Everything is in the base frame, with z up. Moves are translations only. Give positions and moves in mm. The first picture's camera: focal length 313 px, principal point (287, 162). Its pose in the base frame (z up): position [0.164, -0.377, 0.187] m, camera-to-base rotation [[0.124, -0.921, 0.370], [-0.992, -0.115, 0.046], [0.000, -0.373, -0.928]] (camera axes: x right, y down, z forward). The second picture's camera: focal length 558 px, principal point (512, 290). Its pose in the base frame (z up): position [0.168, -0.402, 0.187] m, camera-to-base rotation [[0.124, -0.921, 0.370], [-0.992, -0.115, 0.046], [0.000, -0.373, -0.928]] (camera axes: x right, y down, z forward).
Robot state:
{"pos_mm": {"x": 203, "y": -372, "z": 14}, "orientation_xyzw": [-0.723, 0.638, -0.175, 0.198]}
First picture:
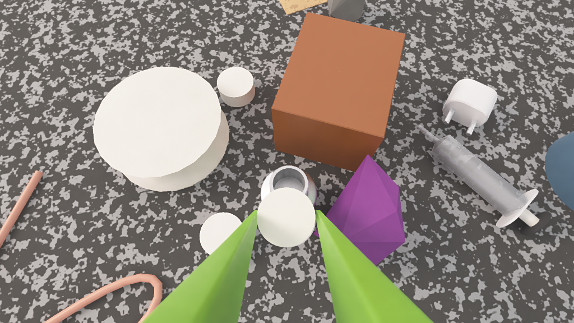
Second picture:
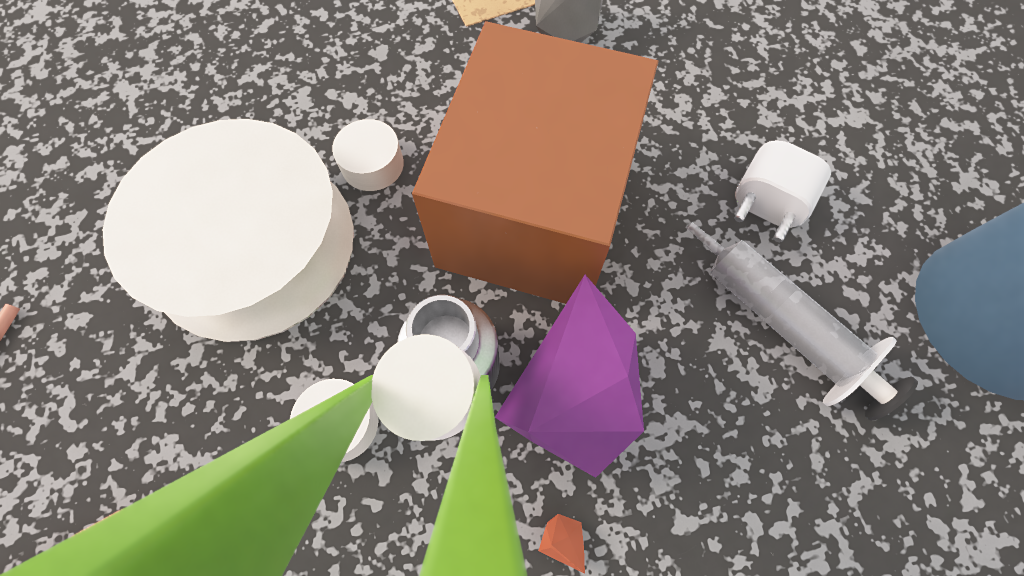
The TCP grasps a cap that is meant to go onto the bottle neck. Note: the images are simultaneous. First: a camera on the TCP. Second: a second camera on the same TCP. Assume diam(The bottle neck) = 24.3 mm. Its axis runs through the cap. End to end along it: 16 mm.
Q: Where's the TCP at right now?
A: {"x": 203, "y": -372, "z": 14}
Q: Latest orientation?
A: [-0.723, 0.638, -0.175, 0.198]
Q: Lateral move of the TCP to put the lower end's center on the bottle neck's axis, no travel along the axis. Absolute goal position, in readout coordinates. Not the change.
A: {"x": 226, "y": -369, "z": 14}
